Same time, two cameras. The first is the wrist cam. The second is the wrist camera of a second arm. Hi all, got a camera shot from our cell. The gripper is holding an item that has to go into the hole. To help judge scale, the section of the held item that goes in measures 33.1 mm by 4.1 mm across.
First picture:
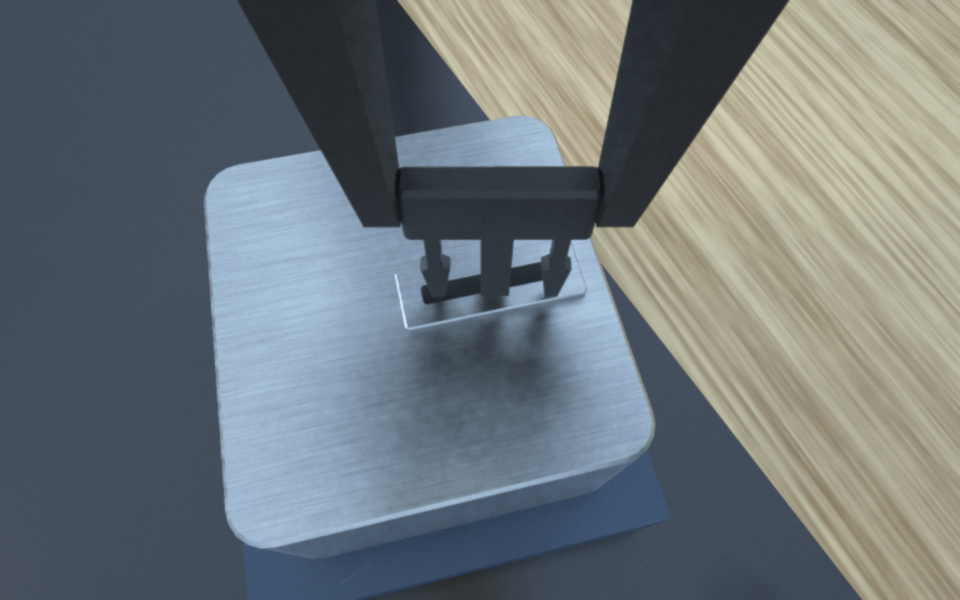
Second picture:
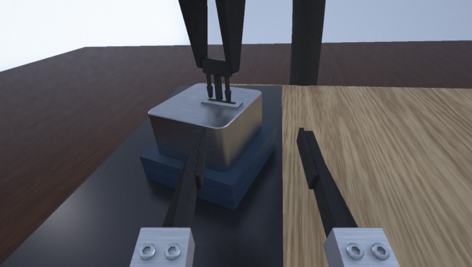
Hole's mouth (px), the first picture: (490, 281)
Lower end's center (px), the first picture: (494, 289)
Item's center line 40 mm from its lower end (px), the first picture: (499, 187)
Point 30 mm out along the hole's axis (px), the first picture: (496, 215)
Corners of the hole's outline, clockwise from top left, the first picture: (419, 286), (555, 258), (561, 277), (423, 305)
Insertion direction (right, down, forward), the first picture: [-0.02, 0.41, 0.91]
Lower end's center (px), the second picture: (219, 99)
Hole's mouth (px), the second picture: (221, 101)
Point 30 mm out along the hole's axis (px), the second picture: (218, 74)
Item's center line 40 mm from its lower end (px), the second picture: (215, 61)
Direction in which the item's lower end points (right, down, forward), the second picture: [0.05, 0.88, 0.48]
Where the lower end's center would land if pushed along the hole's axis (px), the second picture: (219, 102)
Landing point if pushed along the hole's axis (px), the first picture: (494, 295)

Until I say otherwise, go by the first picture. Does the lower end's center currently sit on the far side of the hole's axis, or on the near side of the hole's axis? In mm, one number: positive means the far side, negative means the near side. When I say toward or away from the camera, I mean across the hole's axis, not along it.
-3.5

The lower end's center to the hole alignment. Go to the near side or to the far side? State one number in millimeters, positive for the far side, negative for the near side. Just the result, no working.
3.5

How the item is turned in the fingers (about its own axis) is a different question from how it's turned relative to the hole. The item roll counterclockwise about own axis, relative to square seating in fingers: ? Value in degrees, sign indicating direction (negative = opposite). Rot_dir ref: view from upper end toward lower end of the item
0

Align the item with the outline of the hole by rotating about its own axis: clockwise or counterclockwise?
Counterclockwise

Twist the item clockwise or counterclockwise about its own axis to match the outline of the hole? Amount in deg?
Counterclockwise, 13 deg

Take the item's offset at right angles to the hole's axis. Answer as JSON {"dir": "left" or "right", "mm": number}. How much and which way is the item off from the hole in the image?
{"dir": "right", "mm": 1.1}

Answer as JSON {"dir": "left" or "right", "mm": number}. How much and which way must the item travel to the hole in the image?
{"dir": "left", "mm": 1.1}

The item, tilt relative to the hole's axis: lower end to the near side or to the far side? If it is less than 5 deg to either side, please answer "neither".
neither

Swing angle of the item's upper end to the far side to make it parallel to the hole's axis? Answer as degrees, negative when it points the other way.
-2

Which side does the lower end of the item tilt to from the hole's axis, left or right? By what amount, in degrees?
Right, 1 deg
